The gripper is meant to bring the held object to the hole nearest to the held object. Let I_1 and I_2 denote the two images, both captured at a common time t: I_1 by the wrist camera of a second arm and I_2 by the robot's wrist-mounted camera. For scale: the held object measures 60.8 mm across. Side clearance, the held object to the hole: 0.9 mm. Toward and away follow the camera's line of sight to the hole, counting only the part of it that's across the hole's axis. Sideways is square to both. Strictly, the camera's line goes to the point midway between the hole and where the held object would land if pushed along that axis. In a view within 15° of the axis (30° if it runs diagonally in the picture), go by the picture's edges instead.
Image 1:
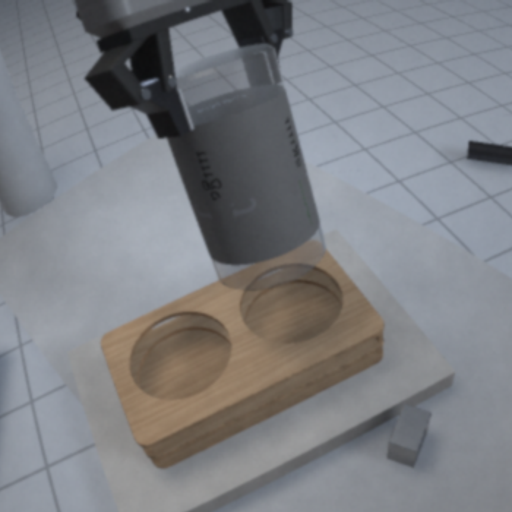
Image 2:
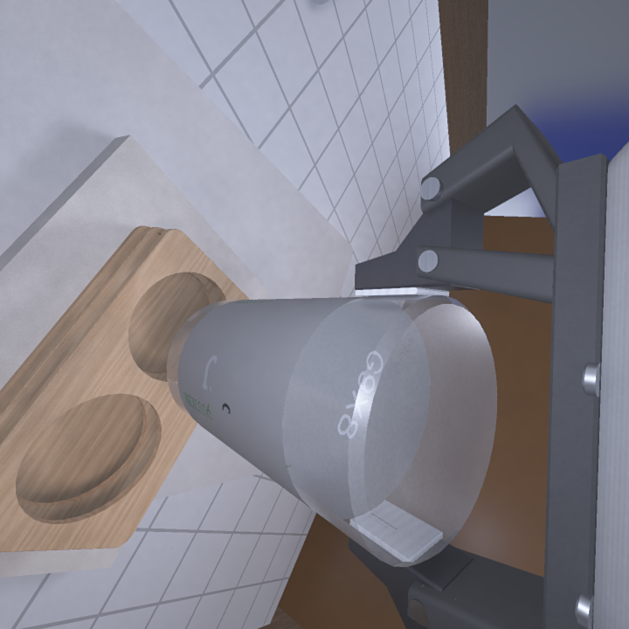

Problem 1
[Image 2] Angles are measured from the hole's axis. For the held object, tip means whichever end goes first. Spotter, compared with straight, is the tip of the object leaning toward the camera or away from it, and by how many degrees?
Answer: Away from the camera, 19°
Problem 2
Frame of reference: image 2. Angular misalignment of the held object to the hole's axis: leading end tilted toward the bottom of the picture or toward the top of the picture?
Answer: down
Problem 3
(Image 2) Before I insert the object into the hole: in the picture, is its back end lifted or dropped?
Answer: Lifted
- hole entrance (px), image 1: (291, 301)
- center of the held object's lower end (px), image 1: (271, 261)
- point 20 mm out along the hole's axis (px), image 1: (287, 278)
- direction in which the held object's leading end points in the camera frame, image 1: [0.23, 0.77, 0.60]
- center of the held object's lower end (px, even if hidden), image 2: (230, 362)
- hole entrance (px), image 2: (185, 327)
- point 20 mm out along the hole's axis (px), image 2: (208, 336)
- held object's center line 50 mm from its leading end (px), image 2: (290, 380)
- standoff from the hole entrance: 41 mm
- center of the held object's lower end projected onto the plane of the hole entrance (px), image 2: (180, 341)
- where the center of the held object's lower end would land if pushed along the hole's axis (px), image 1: (281, 309)
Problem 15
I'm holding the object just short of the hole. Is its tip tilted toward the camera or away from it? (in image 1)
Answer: Toward the camera.
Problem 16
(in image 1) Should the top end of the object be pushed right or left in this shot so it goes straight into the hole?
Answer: Right.
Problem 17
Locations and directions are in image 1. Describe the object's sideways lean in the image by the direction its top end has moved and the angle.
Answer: Left, 6°
